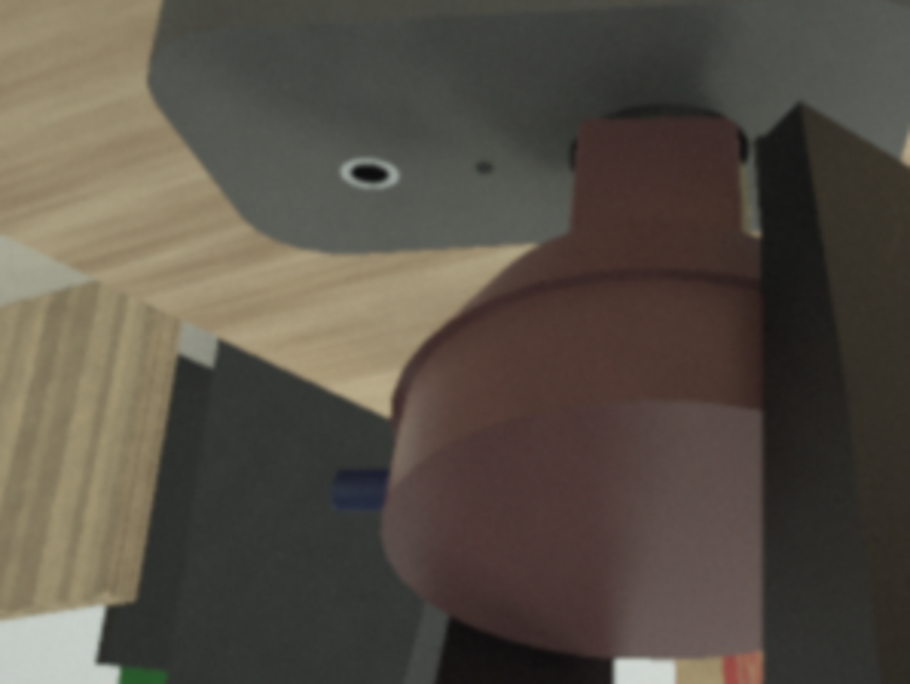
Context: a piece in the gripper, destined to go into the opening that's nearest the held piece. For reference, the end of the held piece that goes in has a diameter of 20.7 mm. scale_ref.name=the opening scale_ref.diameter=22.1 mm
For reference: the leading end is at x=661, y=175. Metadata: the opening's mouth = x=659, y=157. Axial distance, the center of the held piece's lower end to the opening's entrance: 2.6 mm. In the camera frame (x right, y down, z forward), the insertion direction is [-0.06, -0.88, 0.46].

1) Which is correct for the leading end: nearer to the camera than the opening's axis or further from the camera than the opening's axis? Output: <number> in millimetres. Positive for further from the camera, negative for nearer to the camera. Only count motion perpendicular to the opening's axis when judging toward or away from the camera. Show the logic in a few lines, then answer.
Leading end at x=661, y=175, opening at x=659, y=157
Gap along the axis ≈ 2.6 mm
Pushed straight in, it lands at x=659, y=157
Its miss has a component of 0.3 px further from the camera
Scale that way ≈ 4.46 px/mm
Offset = 0.3 / 4.46 = 0.1 mm
Answer: 0.1

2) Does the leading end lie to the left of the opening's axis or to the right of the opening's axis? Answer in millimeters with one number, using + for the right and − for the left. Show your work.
Leading end at x=661, y=175, opening at x=659, y=157
Gap along the axis ≈ 2.6 mm
Pushed straight in, it lands at x=659, y=157
Its miss has a component of 0.3 px to the right
Scale that way ≈ 8.19 px/mm
Offset = 0.3 / 8.19 = 0.0 mm
Answer: 0.0

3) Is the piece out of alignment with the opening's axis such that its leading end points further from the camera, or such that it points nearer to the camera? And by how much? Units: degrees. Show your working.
If it were straight, the piece would be seen about 58° from end-on
It's seen about 43° from end-on
Its back end leans 58 - 43 = 15° nearer to the camera, so its leading end points further from the camera
Answer: Further, 15 degrees
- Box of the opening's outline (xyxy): [568, 103, 749, 203]
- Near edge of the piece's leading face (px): x=658, y=116
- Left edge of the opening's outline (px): x=569, y=163
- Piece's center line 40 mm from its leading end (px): x=657, y=464
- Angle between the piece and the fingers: 0 degrees
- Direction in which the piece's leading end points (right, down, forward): [0.00, -0.74, 0.68]
